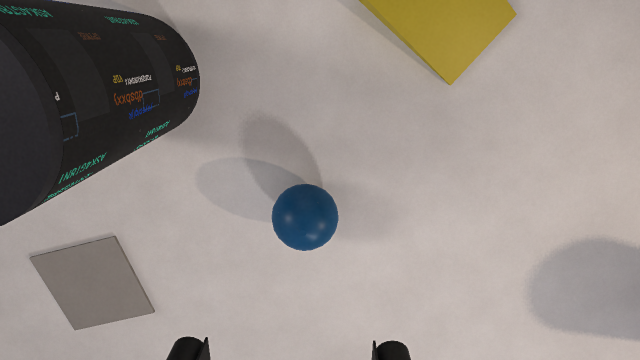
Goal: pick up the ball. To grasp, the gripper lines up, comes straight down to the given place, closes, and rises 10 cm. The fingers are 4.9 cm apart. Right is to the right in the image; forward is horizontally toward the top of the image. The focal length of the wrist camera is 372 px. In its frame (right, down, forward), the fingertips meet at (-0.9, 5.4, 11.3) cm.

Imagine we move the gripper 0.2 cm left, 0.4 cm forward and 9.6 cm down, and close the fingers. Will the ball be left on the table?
Yes

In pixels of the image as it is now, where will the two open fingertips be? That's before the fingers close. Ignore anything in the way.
(258, 210) and (349, 211)
